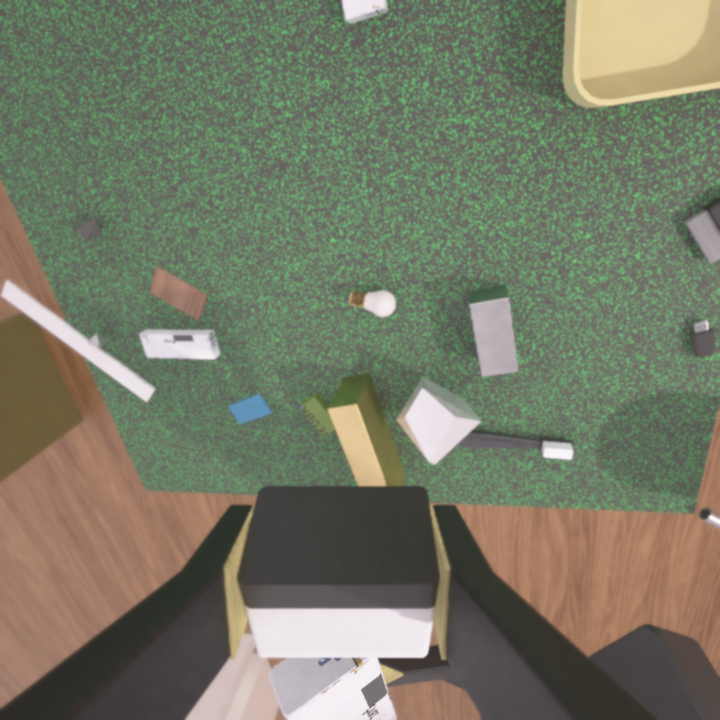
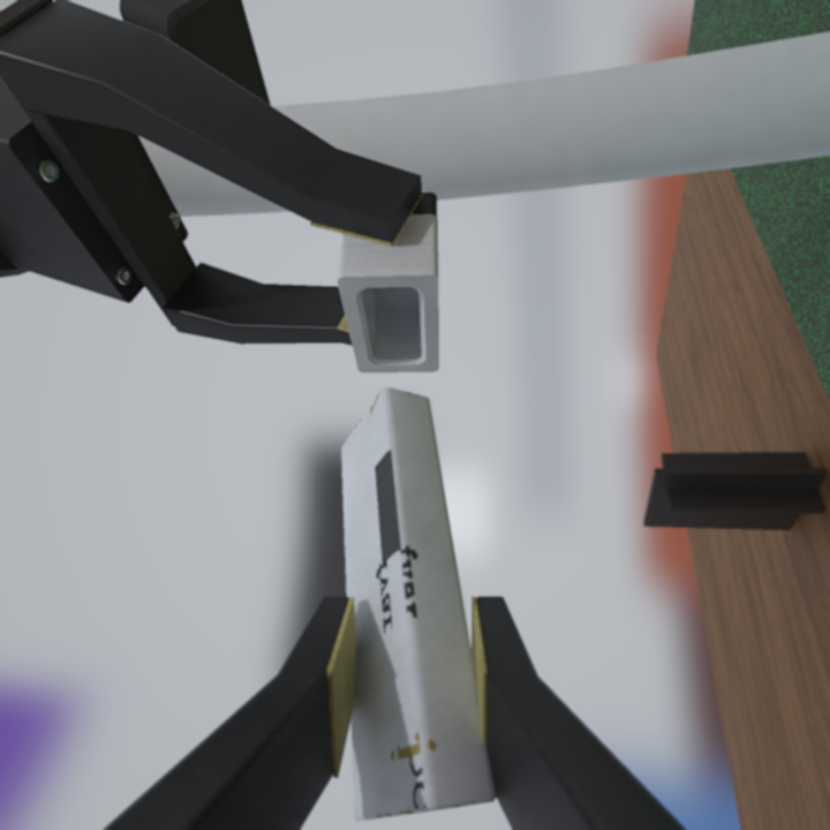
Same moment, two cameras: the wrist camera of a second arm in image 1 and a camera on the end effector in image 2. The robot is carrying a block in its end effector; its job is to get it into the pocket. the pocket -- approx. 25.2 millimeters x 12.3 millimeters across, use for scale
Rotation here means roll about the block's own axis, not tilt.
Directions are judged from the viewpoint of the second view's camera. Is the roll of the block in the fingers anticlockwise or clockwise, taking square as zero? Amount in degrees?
30° clockwise
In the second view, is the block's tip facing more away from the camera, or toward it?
Away
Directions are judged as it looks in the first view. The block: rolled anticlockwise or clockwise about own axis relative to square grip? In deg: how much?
30° anticlockwise
